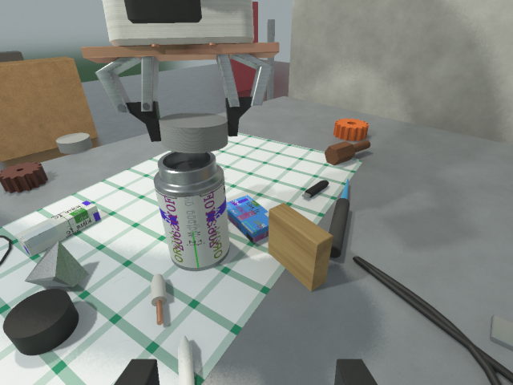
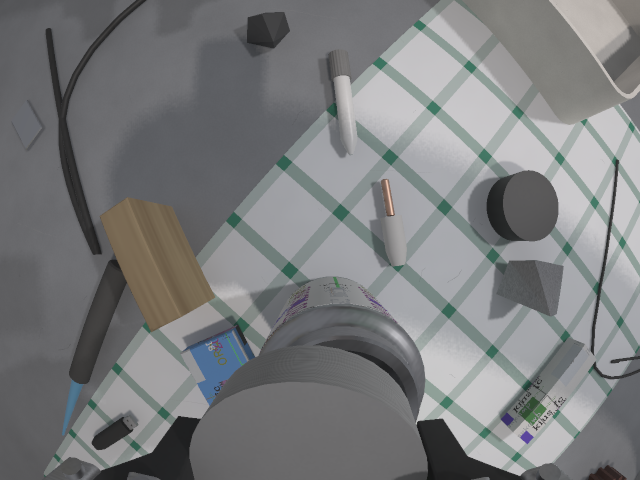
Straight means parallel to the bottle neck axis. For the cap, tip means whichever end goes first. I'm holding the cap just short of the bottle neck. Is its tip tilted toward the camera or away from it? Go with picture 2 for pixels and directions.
Toward the camera.

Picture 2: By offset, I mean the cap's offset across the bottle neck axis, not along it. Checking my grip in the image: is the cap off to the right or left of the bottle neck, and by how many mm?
Left, 7.5 mm

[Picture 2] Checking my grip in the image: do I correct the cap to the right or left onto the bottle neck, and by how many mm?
Right, 7.5 mm

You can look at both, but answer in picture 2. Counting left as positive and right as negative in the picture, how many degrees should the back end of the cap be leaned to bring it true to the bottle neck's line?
-3.5°

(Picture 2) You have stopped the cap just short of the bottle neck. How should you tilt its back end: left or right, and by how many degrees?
Right, 3.5°
